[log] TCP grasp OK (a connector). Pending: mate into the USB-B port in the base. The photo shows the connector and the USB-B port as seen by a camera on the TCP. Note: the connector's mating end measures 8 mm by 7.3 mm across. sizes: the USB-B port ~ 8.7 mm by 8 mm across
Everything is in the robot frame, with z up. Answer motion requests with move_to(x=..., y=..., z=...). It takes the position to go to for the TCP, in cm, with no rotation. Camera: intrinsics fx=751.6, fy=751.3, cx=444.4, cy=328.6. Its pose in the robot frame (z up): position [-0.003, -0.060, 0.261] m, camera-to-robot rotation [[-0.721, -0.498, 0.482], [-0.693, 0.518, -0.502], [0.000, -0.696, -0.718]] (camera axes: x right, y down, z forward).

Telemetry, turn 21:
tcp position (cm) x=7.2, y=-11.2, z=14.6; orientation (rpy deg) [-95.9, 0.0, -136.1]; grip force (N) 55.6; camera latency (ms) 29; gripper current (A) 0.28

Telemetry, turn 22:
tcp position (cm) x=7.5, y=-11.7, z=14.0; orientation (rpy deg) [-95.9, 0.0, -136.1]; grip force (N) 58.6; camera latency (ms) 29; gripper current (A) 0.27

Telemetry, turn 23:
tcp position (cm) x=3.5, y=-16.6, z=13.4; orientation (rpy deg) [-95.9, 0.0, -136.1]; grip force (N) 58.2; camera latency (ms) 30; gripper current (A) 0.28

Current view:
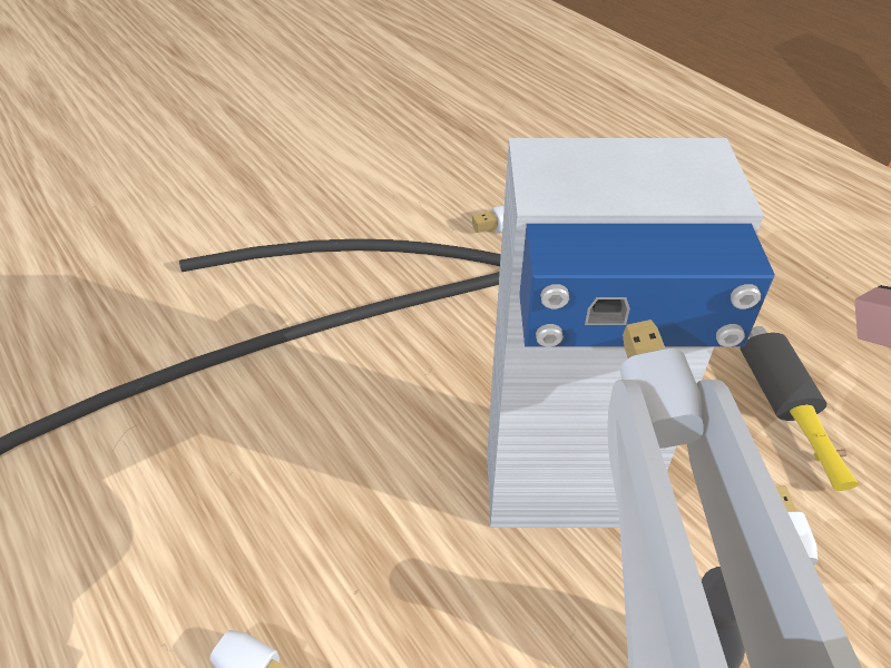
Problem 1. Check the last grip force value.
58.2 N

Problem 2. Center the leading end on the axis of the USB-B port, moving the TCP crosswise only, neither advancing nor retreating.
move_to(x=4.0, y=-16.1, z=13.5)
